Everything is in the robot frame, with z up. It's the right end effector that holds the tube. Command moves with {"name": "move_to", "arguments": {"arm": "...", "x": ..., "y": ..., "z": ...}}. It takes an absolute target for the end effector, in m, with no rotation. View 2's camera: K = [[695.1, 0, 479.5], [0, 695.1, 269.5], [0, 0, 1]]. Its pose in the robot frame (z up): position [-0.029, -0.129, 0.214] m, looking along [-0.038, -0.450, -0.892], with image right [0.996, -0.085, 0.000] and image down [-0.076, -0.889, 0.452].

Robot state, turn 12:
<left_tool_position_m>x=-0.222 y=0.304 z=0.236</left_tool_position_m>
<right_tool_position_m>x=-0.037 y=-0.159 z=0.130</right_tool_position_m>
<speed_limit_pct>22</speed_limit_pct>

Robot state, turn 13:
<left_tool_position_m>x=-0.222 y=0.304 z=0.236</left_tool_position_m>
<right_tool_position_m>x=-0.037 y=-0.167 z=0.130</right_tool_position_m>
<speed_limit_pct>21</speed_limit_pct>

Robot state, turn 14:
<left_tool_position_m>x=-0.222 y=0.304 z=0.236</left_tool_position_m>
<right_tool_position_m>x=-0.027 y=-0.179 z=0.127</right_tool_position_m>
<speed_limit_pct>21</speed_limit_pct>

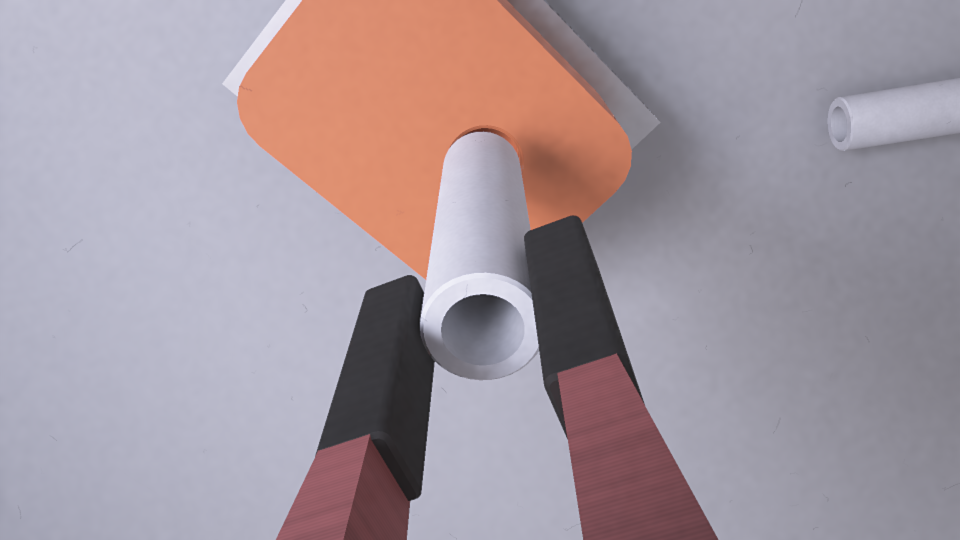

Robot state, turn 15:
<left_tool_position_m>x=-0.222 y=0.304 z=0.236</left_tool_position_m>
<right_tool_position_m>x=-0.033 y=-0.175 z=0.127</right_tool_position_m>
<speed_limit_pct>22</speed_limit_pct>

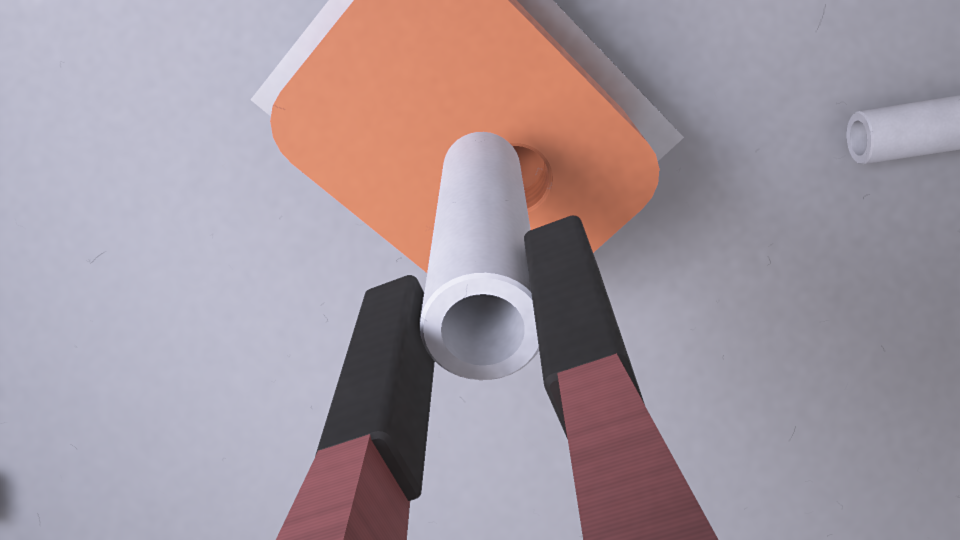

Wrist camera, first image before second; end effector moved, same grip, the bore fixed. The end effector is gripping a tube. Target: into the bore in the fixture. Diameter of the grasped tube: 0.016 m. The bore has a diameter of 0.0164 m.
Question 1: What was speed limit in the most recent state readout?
22%
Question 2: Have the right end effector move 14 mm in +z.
{"name": "move_to", "arguments": {"arm": "right", "x": -0.033, "y": -0.175, "z": 0.141}}
